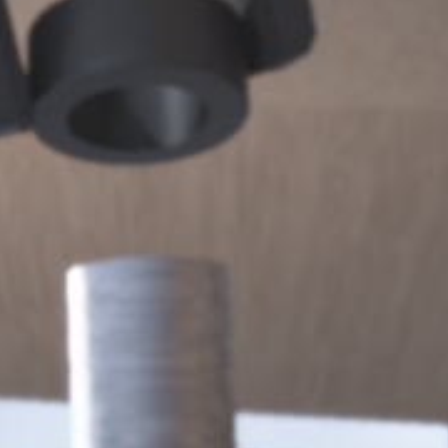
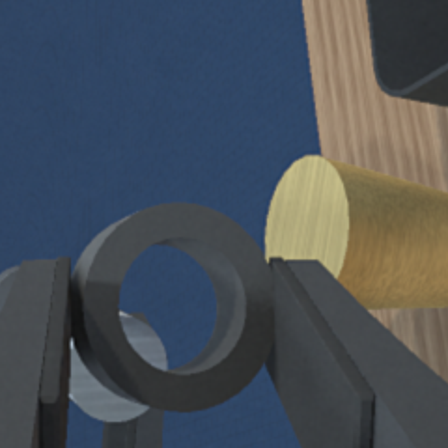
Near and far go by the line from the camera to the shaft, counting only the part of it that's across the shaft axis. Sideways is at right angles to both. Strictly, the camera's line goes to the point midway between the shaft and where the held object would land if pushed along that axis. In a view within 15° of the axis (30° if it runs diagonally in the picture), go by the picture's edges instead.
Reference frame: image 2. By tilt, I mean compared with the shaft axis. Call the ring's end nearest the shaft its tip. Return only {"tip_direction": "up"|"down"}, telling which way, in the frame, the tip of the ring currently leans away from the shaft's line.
{"tip_direction": "down"}

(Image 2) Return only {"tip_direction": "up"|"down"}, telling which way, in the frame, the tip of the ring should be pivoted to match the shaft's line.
{"tip_direction": "up"}

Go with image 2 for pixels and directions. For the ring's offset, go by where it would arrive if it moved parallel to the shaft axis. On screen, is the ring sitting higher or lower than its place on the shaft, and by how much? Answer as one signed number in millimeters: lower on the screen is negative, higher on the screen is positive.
+11.1 mm
